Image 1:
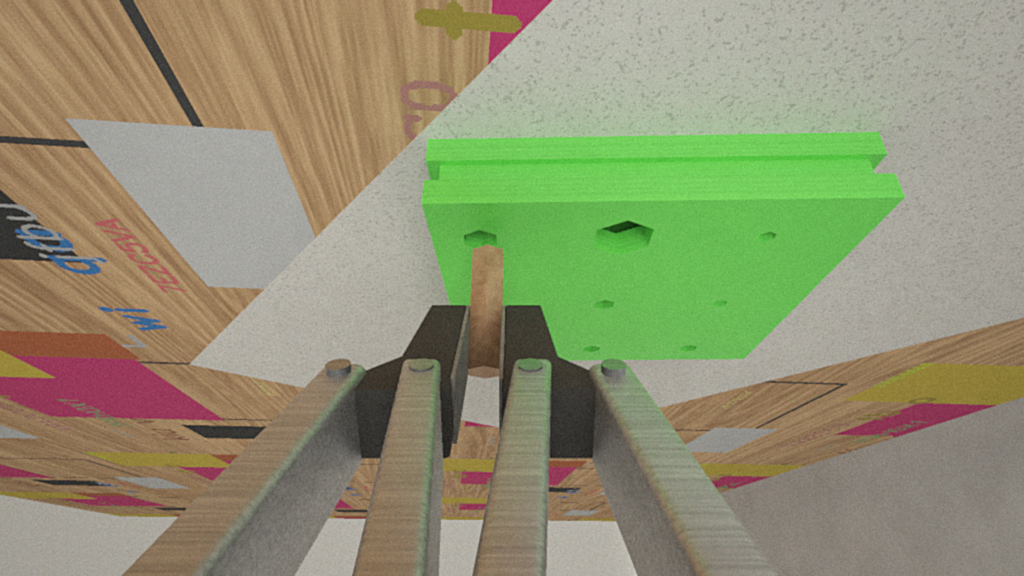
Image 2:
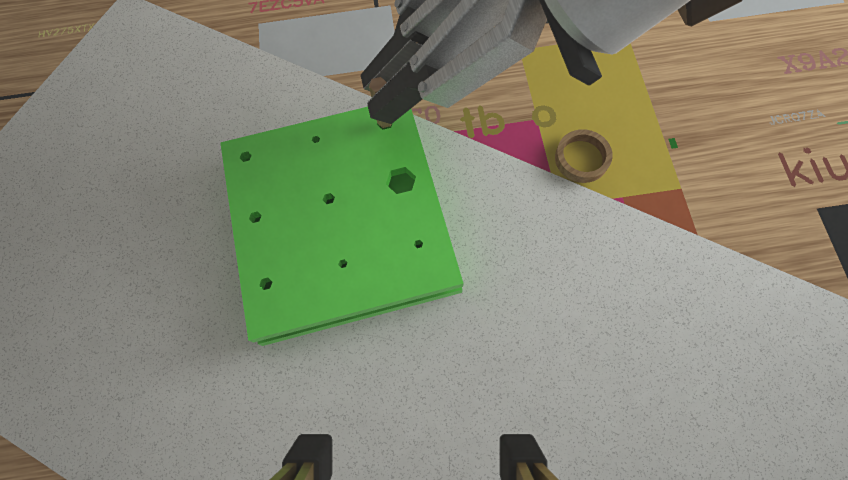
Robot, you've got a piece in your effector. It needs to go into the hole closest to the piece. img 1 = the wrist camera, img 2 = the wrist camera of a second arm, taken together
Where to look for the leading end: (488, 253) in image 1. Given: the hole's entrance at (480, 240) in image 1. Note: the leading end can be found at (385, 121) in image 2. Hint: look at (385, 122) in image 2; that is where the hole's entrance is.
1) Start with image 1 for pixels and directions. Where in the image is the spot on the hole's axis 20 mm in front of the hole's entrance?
(478, 306)

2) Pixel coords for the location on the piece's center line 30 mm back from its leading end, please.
(485, 359)

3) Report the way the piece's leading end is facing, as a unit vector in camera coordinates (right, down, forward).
[0.00, -0.89, 0.46]

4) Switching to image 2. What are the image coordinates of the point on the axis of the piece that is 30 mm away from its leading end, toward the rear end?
(378, 88)

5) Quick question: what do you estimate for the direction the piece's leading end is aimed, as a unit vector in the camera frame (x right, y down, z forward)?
[0.04, 0.33, 0.94]

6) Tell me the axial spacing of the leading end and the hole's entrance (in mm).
4.4 mm

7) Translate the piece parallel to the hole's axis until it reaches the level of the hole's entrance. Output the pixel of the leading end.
(386, 125)

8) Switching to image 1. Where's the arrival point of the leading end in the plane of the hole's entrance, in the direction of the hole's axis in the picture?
(488, 239)

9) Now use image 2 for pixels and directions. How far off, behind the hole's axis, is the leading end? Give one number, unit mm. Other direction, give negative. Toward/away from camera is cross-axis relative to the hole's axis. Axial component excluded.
-2.1

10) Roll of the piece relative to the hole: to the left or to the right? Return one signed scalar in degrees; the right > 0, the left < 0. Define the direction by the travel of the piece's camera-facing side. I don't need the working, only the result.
-1

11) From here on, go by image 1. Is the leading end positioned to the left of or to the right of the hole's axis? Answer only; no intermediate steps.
right

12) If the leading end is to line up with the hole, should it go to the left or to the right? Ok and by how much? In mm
left, 2.1 mm
